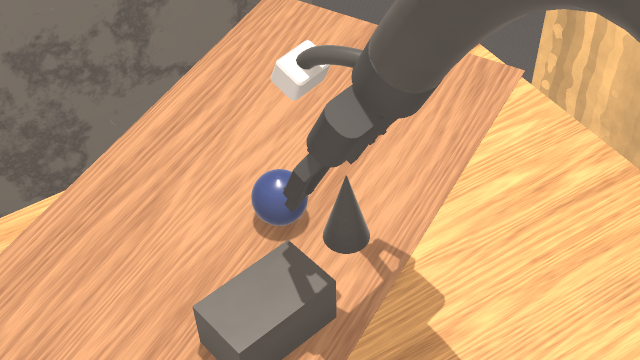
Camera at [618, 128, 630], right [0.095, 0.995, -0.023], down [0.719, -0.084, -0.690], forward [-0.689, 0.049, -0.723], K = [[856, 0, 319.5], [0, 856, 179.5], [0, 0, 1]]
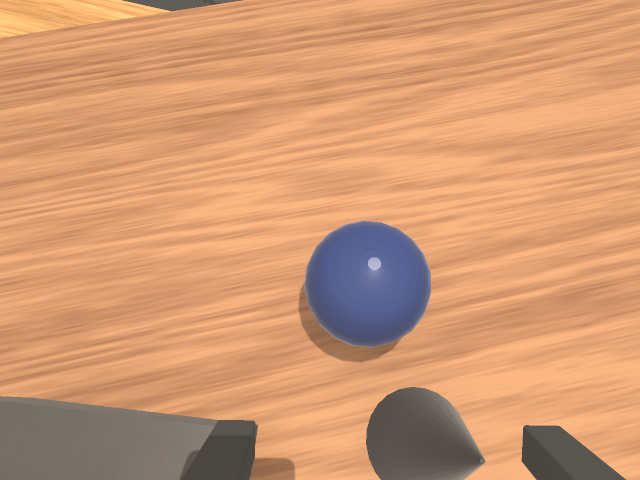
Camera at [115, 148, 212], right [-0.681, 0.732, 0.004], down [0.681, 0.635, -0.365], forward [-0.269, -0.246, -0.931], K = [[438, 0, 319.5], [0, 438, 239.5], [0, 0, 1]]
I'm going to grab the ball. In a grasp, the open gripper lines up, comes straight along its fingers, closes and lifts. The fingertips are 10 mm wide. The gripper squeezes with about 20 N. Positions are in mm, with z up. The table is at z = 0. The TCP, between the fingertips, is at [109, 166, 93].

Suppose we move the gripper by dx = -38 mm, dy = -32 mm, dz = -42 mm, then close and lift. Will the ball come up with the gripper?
No.
